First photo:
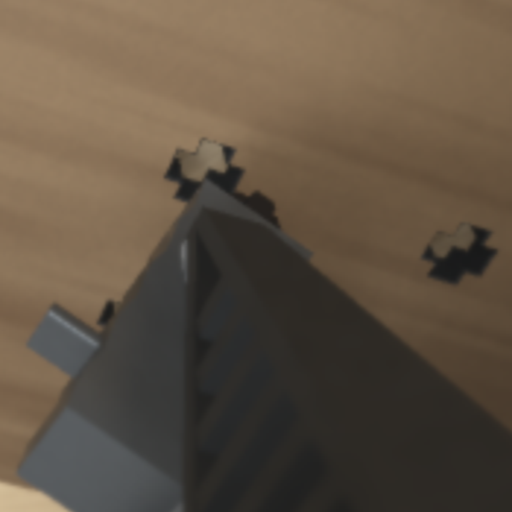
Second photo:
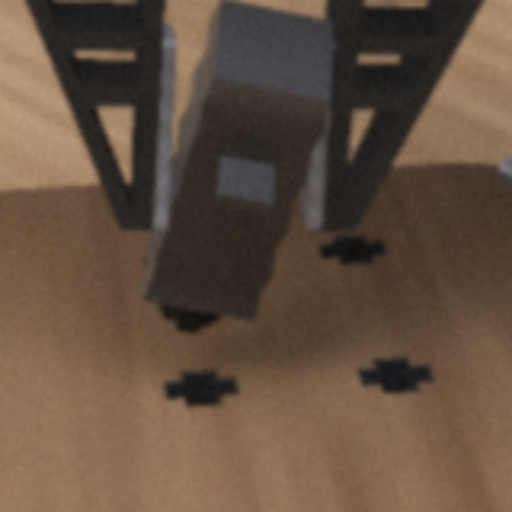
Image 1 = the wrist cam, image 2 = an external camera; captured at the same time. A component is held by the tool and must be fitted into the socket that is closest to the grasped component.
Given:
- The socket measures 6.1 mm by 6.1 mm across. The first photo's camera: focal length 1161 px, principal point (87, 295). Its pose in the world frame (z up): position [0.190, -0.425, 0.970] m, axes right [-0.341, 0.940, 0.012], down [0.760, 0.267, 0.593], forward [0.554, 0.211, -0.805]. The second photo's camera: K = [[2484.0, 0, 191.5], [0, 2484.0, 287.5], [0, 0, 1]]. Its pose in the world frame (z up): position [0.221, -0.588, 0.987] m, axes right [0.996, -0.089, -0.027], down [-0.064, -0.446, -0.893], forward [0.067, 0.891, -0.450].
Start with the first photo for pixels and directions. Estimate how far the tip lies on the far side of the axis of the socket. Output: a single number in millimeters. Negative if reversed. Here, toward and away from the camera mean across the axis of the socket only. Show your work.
The first photo: tip at (254, 210), socket at (204, 174)
The second photo: tip at (186, 316), socket at (201, 388)
Let g be the gap along the axis, d the offset away from the first photo's camera, and s the offset to the right in the first photo
s ≈ 3.5 mm
In the first photo it looks 3.8 mm out along the axis: 0.52 g + 0.86 d - 0.03 s = 3.8
In the second photo it looks 6.4 mm out along the axis: 0.87 g + 0.3 d + 0.38 s = 6.4
Solving: g = 5.4 mm, d = 1.3 mm
Answer: 1.3

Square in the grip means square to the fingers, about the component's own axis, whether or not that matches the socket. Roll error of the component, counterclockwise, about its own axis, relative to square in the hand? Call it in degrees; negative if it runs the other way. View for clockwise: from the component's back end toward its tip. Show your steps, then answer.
Across its tip, its midline runs from (235, 197) to (272, 223)
Square in the fingers, that would run from (234, 199) to (274, 221)
So it's rolled about 7° clockwise
Answer: -7

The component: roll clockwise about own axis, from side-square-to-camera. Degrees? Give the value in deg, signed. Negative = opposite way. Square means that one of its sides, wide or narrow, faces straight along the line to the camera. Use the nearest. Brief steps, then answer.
Across its tip, its midline runs from (235, 197) to (272, 223)
Square to the camera, that would run from (234, 199) to (274, 221)
So it's rolled about 7° clockwise
Answer: 7

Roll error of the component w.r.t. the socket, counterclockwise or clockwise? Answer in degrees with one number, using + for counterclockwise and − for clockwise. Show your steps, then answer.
Across its tip, its midline runs from (235, 197) to (272, 223)
Matched to the socket, that would run from (234, 199) to (273, 221)
So it's rolled about 7° clockwise
Answer: -7

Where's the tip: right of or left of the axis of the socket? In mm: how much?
3.5 mm right

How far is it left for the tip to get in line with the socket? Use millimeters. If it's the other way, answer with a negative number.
3.5

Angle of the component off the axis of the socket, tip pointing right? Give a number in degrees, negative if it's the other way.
25
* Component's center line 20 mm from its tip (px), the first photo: (169, 359)
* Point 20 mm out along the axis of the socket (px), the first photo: (229, 310)
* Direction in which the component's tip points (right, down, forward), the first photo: [0.41, -0.60, 0.69]
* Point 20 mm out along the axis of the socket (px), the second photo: (195, 181)
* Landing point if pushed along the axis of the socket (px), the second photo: (188, 369)
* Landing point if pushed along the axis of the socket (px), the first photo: (246, 178)
